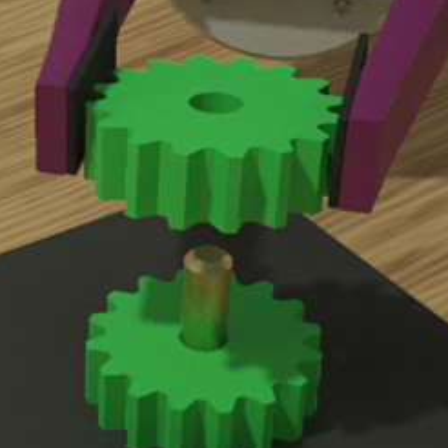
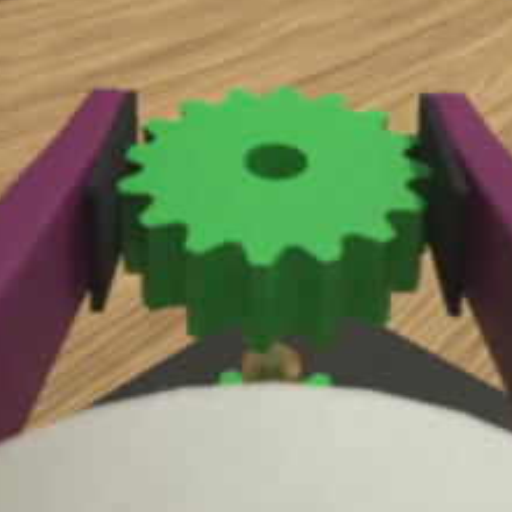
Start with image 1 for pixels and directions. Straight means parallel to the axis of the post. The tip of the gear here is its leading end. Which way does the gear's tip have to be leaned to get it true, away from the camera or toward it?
Away

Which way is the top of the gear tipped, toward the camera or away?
away

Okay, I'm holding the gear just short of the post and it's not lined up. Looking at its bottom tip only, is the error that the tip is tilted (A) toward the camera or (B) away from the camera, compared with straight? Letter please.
A

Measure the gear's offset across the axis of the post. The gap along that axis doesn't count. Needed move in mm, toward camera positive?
-2.1 mm
